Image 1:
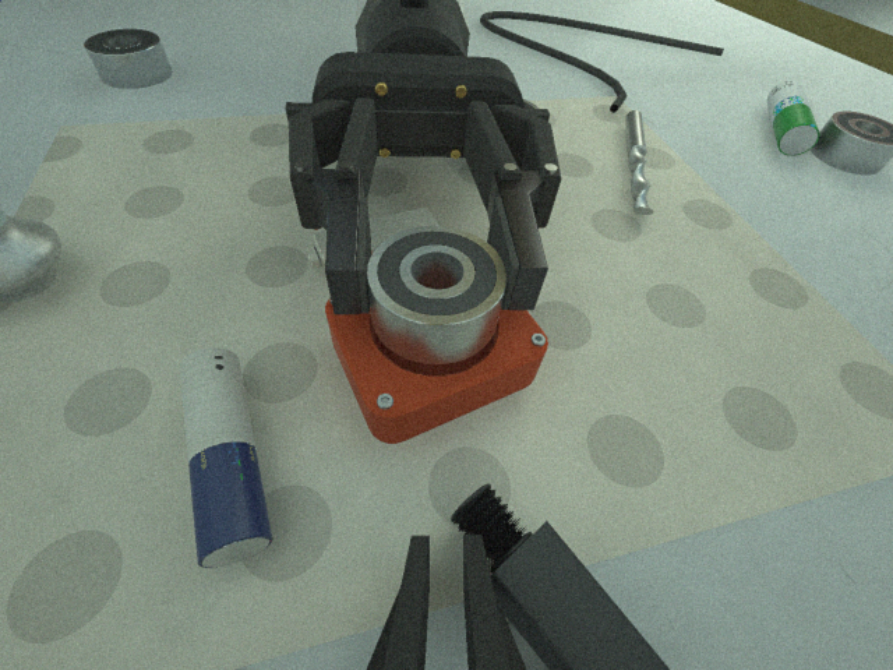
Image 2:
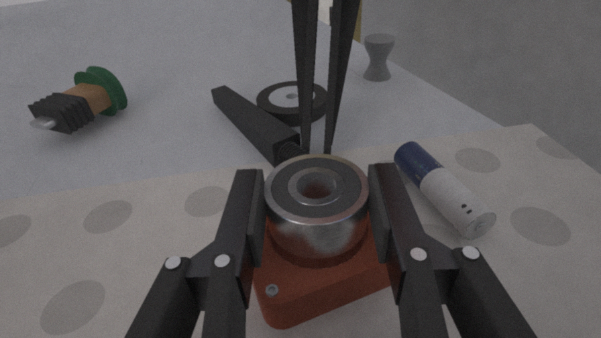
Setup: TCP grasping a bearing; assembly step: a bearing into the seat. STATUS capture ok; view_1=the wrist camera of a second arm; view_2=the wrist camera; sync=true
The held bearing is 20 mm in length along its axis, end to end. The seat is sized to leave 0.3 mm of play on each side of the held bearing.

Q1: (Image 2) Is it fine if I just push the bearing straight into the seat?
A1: Yes. It's lined up and straight, so push it straight in.

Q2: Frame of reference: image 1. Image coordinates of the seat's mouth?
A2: [434, 321]

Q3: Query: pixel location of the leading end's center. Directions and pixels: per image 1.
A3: [434, 311]

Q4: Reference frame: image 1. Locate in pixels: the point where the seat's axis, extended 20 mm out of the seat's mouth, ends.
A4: [437, 281]

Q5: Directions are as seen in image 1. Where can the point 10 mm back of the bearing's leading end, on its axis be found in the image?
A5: [436, 291]

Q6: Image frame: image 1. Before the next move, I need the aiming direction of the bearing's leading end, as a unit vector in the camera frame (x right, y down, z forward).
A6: [-0.06, 0.61, 0.79]

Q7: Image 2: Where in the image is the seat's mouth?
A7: [317, 226]

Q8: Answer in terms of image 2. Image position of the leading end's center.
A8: [317, 218]

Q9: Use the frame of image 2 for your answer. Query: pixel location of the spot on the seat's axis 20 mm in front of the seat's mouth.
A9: [315, 193]

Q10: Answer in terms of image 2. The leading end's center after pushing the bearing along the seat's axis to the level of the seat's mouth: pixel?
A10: [317, 226]

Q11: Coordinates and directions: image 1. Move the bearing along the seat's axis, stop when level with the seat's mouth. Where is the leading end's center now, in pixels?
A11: [434, 321]
